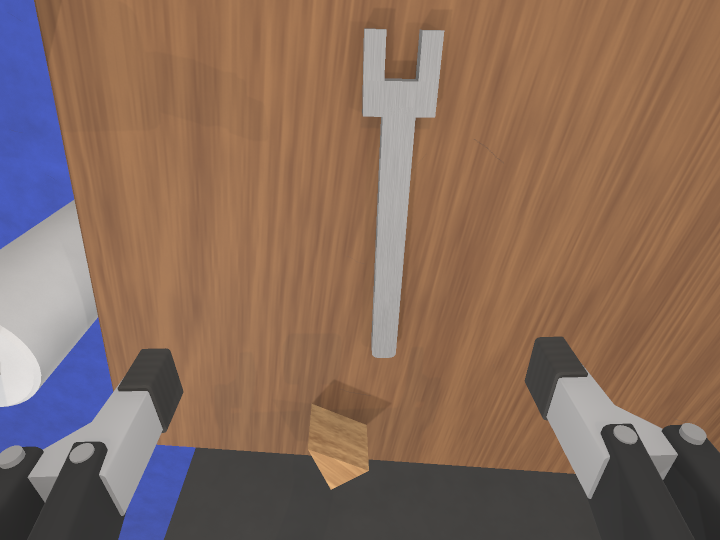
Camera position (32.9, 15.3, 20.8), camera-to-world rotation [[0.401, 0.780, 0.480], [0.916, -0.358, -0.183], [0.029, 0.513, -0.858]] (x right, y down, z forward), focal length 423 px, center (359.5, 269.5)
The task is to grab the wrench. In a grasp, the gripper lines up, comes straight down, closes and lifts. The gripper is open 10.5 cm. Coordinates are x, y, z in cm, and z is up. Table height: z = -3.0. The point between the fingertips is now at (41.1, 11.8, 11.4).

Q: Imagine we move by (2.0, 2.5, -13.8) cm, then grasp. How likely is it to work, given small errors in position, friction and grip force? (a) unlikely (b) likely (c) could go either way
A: b
